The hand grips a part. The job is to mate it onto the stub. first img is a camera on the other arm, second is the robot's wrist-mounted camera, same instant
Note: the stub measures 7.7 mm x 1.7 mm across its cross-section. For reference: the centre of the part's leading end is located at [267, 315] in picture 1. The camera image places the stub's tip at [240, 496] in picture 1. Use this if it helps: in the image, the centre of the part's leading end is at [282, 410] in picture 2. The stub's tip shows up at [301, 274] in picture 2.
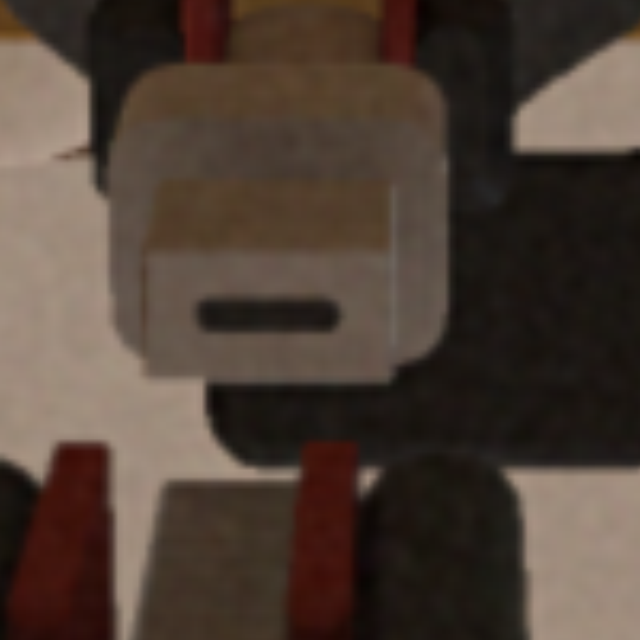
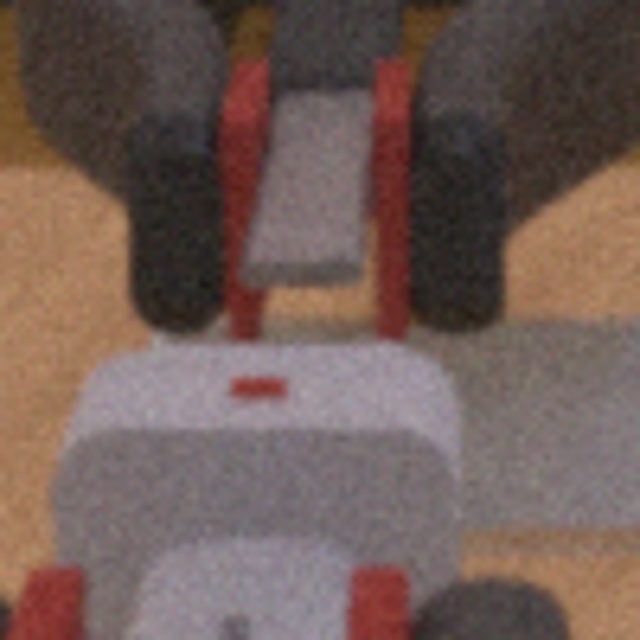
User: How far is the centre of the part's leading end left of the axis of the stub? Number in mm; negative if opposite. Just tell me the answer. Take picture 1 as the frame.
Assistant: 0.0
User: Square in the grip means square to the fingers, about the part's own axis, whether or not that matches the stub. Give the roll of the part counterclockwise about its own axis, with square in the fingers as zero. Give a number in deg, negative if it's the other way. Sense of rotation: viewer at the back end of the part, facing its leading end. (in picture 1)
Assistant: 0
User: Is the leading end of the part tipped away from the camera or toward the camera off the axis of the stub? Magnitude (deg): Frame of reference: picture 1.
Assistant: 0°
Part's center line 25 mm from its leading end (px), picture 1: [284, 194]
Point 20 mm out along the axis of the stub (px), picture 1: [259, 368]
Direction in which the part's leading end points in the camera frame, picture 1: [0.00, 0.38, -0.93]
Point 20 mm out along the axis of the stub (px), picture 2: [288, 363]
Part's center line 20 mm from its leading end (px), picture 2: [264, 523]
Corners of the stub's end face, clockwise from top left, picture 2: [239, 261], [363, 260], [363, 288], [240, 288]
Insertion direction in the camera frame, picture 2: [0.00, -0.38, 0.92]
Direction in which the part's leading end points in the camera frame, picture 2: [0.01, -0.38, 0.93]
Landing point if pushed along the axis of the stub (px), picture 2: [302, 275]
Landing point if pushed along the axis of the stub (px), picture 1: [241, 495]
